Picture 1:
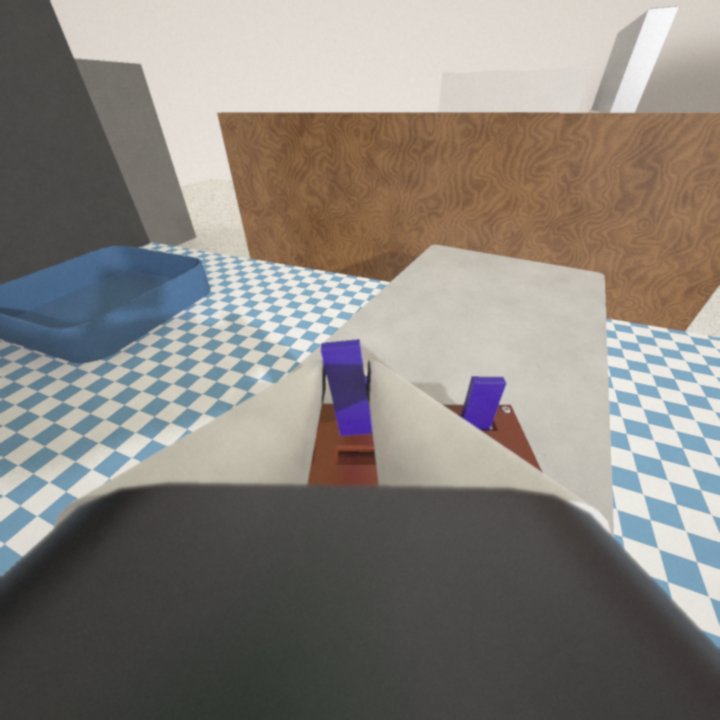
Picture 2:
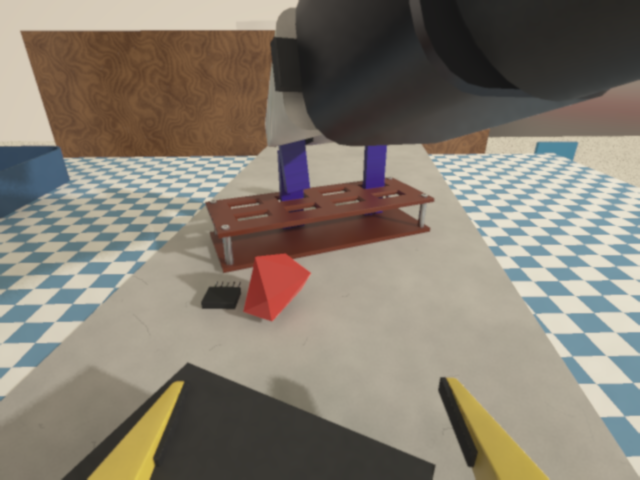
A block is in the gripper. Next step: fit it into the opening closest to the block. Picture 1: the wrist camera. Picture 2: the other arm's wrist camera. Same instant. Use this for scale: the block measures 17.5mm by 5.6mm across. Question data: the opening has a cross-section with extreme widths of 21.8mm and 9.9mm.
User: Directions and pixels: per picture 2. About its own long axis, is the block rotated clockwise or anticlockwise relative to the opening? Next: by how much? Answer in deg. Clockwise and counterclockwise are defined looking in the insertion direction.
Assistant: 2° anticlockwise
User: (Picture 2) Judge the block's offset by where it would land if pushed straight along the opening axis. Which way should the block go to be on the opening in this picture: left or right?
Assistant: right
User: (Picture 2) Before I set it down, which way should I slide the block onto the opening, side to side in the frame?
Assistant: Right
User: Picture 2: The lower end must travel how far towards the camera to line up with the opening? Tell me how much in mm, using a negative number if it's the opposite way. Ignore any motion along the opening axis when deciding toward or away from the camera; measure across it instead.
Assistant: 7.9
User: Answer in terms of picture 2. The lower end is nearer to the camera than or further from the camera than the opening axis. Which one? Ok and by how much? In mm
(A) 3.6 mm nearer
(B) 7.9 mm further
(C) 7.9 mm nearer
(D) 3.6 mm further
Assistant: B
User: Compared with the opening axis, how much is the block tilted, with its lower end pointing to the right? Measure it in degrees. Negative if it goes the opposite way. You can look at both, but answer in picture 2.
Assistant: 5
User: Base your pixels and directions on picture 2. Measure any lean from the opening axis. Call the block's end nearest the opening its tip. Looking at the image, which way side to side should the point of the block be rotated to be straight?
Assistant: Left
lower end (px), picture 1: (356, 431)
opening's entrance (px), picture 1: (356, 455)
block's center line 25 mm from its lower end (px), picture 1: (350, 400)
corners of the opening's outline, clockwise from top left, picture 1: (338, 447), (376, 447), (376, 463), (336, 462)
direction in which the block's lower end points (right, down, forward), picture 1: [0.11, 0.77, 0.63]
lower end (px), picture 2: (297, 189)
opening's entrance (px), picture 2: (302, 207)
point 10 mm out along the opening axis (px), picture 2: (302, 193)
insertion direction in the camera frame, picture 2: [0.00, 0.90, 0.44]
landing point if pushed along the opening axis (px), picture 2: (298, 203)
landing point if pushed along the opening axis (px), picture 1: (356, 442)
